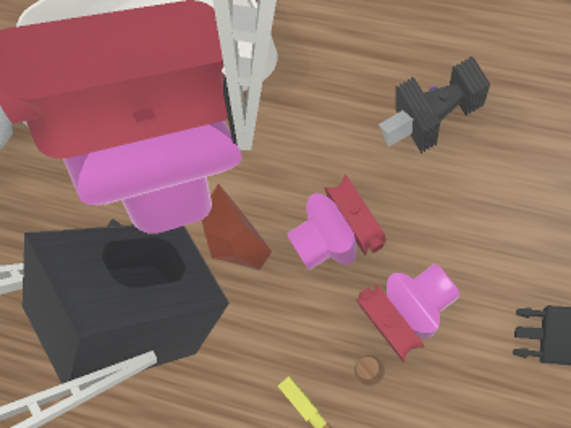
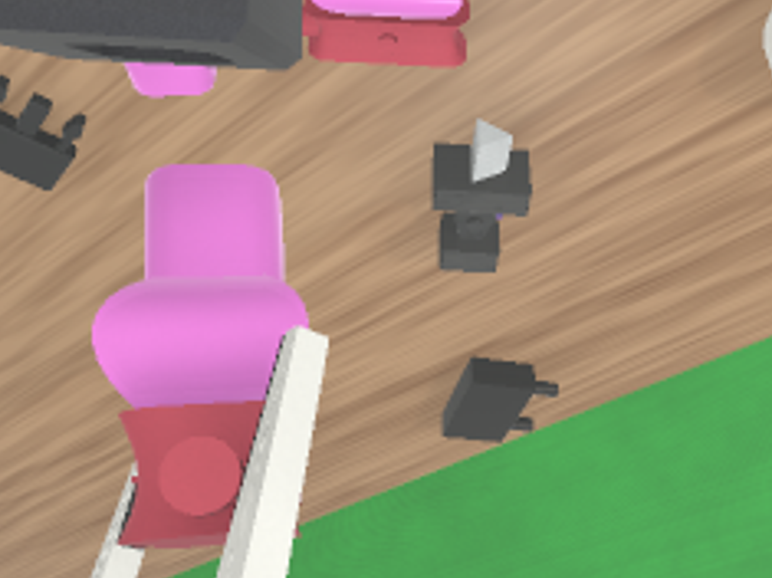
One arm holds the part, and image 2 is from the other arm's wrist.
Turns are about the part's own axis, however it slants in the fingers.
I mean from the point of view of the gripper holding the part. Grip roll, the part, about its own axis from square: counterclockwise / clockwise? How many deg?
counterclockwise, 26°
